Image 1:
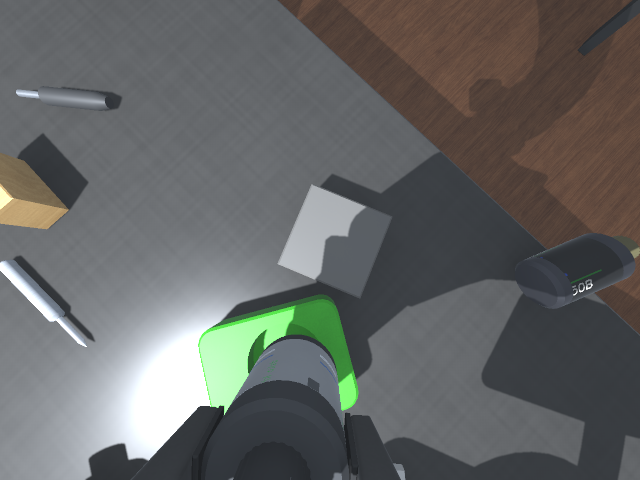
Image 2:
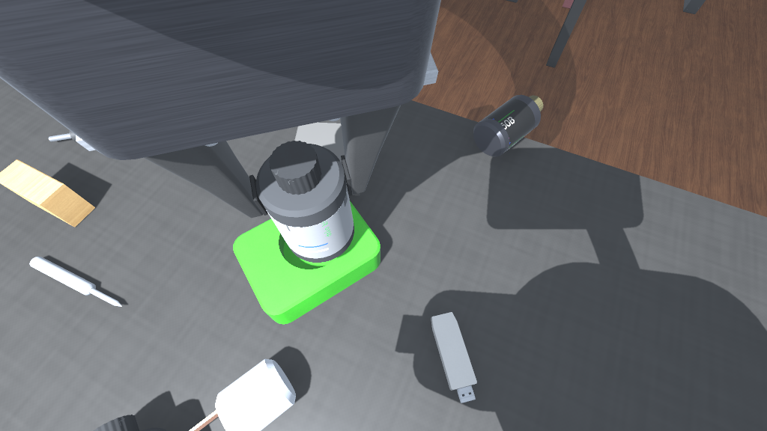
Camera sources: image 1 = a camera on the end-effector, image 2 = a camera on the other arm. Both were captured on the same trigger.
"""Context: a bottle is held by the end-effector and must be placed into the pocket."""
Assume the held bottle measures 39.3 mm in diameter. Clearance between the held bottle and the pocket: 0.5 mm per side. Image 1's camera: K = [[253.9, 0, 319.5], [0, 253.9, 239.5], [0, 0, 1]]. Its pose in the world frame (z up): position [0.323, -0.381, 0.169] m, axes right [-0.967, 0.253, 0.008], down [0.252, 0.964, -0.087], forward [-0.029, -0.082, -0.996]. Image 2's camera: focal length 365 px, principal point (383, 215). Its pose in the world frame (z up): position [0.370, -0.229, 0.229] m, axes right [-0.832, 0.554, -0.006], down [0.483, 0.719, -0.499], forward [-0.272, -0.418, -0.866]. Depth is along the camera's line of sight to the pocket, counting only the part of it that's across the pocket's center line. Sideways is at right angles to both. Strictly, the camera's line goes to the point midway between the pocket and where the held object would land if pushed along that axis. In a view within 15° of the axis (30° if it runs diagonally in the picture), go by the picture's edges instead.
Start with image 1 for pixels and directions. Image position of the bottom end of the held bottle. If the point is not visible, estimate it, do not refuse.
(296, 374)
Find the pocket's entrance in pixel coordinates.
(286, 363)
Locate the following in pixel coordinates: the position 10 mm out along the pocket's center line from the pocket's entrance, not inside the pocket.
(283, 371)
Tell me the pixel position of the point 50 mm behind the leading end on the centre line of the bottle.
(278, 455)
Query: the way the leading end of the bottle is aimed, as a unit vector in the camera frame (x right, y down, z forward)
[0.01, 0.06, 1.00]
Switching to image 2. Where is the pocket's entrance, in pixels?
(312, 237)
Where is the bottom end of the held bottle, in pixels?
(320, 232)
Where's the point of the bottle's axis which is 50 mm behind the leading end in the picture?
(303, 185)
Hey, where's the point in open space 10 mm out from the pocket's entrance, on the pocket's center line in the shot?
(309, 230)
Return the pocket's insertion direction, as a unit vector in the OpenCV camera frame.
[0.01, 0.50, 0.87]
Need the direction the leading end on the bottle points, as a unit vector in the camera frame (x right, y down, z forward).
[0.01, 0.47, 0.88]
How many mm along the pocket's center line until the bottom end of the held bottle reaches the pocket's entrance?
8 mm
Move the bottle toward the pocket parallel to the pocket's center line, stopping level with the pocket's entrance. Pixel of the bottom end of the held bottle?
(322, 238)
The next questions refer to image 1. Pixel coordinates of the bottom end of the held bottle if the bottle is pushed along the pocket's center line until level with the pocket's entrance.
(297, 367)
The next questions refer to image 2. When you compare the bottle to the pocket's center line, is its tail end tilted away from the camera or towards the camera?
Towards
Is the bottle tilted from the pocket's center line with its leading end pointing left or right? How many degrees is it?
Right, 1°
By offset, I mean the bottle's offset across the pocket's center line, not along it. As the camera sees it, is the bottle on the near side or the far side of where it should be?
the near side
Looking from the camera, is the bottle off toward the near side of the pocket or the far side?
Near side
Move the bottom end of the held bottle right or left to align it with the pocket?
Left
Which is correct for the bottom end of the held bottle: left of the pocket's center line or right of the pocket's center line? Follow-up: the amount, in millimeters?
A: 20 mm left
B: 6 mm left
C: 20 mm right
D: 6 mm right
D
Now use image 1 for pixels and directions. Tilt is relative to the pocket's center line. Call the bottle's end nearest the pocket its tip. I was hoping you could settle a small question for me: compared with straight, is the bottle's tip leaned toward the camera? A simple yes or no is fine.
Yes
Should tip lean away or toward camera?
away
